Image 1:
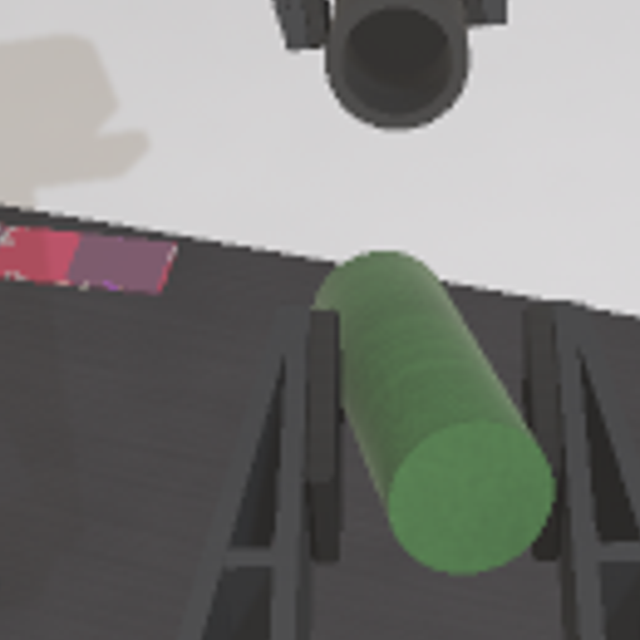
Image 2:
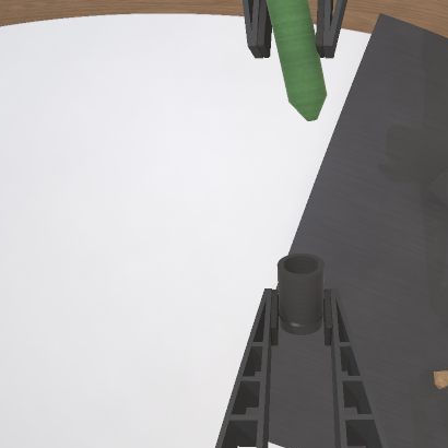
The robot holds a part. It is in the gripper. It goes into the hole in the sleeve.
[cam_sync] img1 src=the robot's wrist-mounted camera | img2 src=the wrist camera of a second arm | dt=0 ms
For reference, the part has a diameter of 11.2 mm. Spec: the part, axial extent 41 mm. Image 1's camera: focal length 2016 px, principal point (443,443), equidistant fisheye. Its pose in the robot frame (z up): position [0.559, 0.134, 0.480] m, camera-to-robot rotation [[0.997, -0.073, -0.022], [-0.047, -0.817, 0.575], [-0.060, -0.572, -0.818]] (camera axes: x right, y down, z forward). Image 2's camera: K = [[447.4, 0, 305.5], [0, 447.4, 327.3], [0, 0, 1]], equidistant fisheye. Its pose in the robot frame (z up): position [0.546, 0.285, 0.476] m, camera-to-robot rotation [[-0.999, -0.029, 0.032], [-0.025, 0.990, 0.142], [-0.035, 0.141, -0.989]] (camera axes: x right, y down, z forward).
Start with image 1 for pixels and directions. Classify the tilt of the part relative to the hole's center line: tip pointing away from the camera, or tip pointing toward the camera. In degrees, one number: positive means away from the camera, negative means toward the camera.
+1

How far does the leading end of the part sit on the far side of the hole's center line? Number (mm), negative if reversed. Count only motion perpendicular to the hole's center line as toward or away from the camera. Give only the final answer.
+8.5

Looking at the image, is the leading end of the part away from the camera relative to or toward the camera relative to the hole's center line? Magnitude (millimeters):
away, 8.5 mm

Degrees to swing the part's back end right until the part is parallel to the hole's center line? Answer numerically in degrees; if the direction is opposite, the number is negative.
-11

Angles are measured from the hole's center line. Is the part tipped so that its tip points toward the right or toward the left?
Its tip points toward the left.
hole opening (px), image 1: (397,61)
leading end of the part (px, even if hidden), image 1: (366,287)
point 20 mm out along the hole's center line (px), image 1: (394,112)
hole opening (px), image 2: (301,264)
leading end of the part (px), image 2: (312,120)
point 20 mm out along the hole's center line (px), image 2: (300,206)
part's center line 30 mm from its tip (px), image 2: (291,20)
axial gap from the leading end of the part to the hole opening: 44.4 mm
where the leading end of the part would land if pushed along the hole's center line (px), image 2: (310,252)
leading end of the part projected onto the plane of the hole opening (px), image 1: (376,138)

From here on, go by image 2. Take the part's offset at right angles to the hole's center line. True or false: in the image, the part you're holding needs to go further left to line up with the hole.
True
